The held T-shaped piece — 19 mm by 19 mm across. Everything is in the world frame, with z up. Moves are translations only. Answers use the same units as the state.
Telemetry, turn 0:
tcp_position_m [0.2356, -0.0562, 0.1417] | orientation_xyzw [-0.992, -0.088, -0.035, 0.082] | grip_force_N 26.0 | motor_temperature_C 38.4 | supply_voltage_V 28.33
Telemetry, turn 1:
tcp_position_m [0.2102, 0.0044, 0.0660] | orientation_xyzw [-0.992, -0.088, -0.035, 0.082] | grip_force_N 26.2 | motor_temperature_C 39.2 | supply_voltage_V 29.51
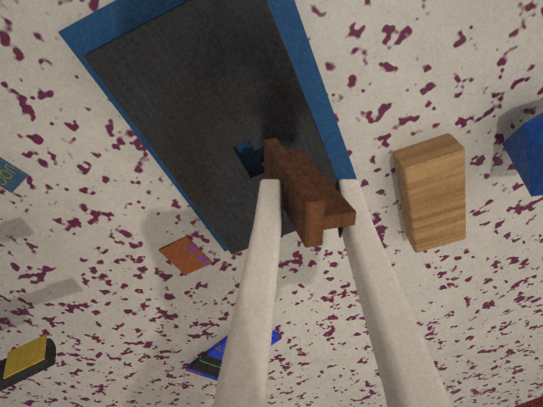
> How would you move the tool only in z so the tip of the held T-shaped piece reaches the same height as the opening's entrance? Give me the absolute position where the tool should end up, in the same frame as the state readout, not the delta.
[0.2102, 0.0044, 0.0588]

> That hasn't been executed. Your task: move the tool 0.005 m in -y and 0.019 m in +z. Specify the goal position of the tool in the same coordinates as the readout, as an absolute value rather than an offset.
[0.2102, -0.0006, 0.0850]

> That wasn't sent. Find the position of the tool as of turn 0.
[0.2356, -0.0562, 0.1417]

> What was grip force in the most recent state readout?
26.2 N
